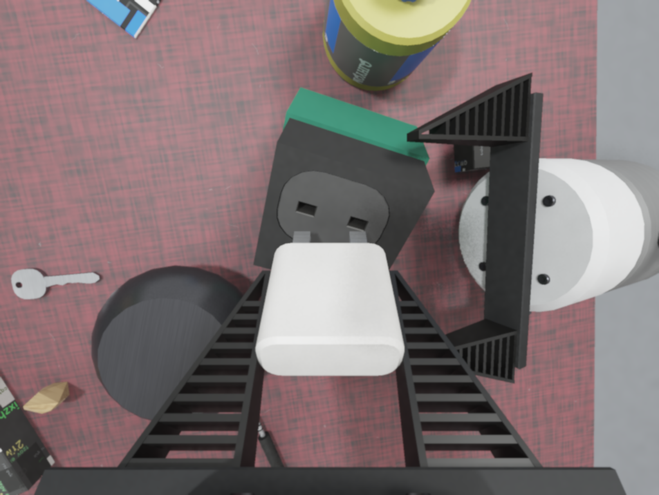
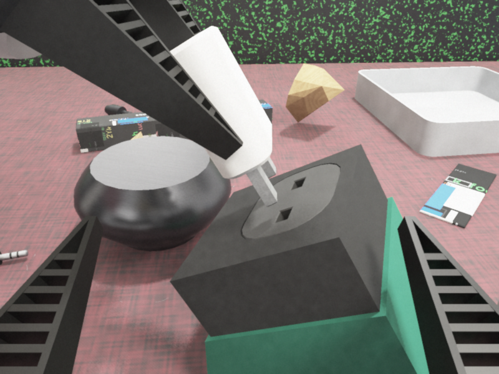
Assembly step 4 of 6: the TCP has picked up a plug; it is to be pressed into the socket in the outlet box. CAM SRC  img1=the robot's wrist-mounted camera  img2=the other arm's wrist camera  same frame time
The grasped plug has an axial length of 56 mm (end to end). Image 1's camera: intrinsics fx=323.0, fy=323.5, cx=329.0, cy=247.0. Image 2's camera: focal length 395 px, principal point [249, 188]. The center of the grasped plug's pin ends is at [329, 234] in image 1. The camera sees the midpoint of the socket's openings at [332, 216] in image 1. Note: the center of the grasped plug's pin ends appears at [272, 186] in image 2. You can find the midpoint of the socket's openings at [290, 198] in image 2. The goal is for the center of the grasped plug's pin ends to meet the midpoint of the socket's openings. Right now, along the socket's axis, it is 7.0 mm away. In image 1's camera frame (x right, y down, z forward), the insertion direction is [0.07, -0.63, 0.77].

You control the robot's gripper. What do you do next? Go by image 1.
Swing the plug's back end 4 degrees left, pivoting on its tip. Roll it 16 degrees clockwise, as seen from its back end. Shift the plug 3.9 mm toward the camera. Then guide it straight in.
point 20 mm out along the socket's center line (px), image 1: [328, 247]
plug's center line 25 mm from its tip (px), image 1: [329, 278]
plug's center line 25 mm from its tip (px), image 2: [236, 127]
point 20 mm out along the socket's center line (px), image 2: [264, 151]
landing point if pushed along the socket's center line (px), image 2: [281, 202]
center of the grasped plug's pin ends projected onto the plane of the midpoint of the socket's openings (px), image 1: [331, 224]
